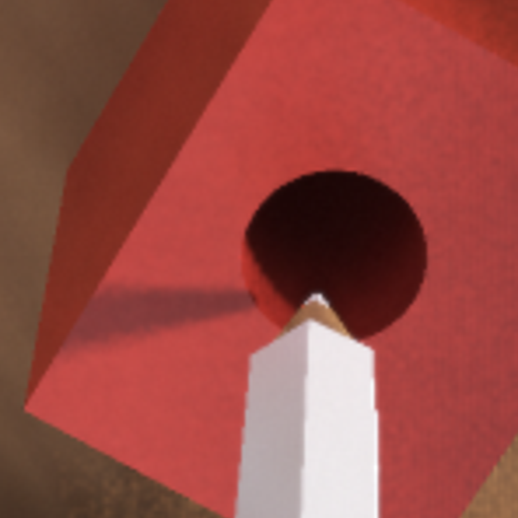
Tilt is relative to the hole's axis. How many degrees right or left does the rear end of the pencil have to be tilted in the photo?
2° right.

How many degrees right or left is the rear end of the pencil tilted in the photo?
2° left.

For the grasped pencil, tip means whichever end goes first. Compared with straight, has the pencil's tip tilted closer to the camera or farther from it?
Farther from the camera.

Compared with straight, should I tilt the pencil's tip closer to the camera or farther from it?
Closer to the camera.

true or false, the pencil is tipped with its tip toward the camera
false

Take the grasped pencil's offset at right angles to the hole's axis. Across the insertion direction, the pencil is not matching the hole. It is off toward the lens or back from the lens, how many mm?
Back from the lens, 2.1 mm.

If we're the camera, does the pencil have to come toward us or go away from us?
toward us

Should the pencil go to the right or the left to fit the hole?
It should go to the right.

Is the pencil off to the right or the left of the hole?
It's off to the left.

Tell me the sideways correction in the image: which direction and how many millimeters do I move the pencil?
Right, 1.3 mm
